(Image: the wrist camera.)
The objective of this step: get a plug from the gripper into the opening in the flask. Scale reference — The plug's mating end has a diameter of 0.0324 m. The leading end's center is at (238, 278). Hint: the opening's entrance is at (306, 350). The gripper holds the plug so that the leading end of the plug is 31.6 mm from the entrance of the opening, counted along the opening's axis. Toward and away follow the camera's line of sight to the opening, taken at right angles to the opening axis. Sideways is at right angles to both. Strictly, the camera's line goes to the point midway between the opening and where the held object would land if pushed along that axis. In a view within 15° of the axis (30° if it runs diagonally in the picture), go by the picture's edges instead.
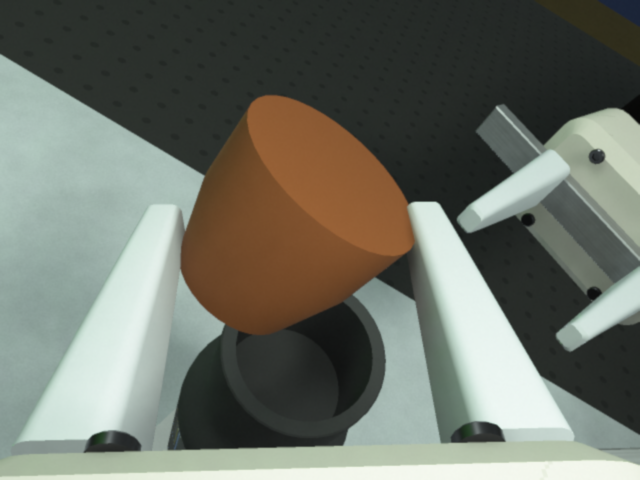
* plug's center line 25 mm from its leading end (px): (321, 188)
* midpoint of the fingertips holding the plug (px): (294, 219)
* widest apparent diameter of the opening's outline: 141 px
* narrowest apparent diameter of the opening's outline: 130 px
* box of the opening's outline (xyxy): [236, 286, 372, 421]
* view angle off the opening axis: 24°
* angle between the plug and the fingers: 91°
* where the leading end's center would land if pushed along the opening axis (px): (218, 338)
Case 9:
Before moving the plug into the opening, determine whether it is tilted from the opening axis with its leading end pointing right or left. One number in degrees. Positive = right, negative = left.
-15
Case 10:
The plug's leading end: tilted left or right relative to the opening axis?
left
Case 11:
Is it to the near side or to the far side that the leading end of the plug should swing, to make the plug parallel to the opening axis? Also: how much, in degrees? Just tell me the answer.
far side, 27°
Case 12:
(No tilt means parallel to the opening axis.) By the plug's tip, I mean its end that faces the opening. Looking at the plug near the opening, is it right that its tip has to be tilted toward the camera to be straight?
No
